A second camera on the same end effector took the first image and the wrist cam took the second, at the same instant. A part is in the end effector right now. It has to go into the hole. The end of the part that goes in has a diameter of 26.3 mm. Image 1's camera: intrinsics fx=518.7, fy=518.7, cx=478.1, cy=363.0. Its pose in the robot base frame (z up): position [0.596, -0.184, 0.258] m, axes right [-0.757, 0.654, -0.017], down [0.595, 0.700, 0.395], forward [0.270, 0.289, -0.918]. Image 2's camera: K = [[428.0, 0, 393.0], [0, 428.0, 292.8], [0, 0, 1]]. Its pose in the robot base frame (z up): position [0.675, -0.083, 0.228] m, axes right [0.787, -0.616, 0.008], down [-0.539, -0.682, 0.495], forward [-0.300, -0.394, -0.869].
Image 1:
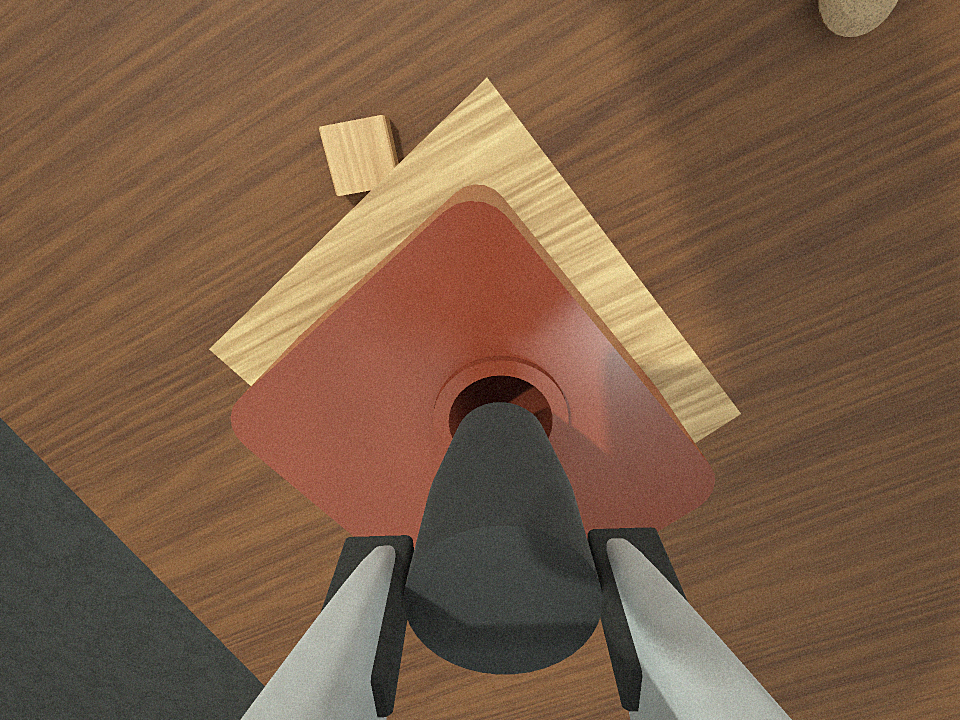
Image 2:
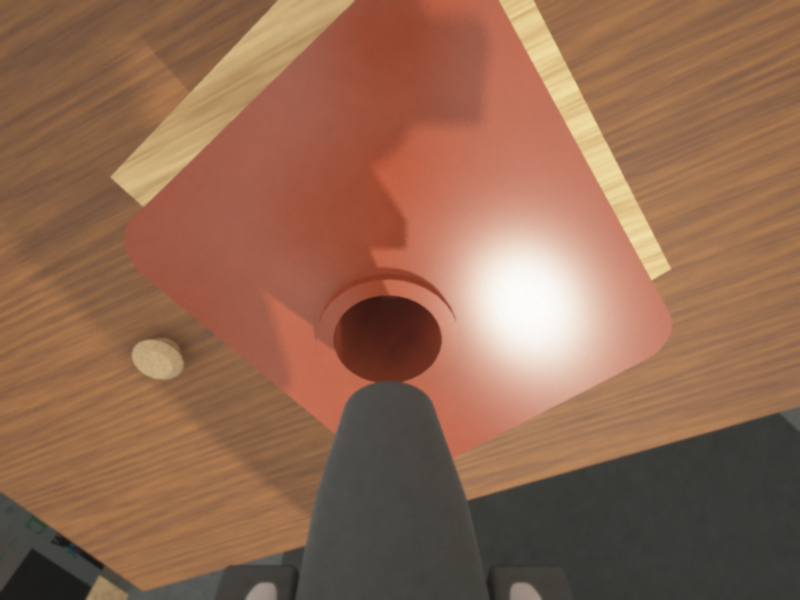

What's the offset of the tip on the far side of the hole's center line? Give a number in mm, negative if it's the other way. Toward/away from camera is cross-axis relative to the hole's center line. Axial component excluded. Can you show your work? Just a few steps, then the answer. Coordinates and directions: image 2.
Image 2: tip at [389, 415], hole at [387, 342]
Image 1: tip at [500, 442], hole at [500, 422]
Let g be the gap along the axis, d the offset away from image 2's camera, and s the offset to the right in image 2
s ≈ 0.4 mm
In image 2 it looks 15.6 mm out along the axis: 0.59 g + 0.81 d = 15.6
In image 1 it looks 4.3 mm out along the axis: 0.5 g - 0.87 d - 0.01 s = 4.3
Solving: g = 18.6 mm, d = 5.7 mm
Answer: +5.7
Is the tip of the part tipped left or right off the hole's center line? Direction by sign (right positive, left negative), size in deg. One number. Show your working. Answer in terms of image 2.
Tip at [389, 415]
30 mm back along its center line: [391, 563]
If it were straight, that would be at [388, 562]
The difference has a component of 2.7 px right
At about 6.54 px/mm, that's 2.7 / 6.54 = 0.4 mm
Its rear end leans asin(0.4 / 30) = 1° that way, so its tip points left
Answer: -1
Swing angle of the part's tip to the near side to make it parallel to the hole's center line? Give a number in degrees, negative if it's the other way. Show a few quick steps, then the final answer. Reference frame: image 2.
Tip at [389, 415]
30 mm back along its center line: [391, 563]
If it were straight, that would be at [388, 562]
The difference has a component of 1.6 px to the far side
At about 3.64 px/mm, that's 1.6 / 3.64 = 0.4 mm
Its rear end leans asin(0.4 / 30) = 1° that way, so its tip points to the near side
Answer: -1
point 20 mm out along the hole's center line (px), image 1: [502, 468]
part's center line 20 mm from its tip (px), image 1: [500, 500]
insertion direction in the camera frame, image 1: [0.02, -0.40, 0.92]
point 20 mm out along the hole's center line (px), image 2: [387, 400]
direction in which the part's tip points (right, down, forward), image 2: [-0.02, -0.51, 0.86]
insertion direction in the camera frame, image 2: [-0.01, -0.50, 0.87]
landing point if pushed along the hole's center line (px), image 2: [389, 360]
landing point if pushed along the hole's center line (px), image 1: [498, 402]
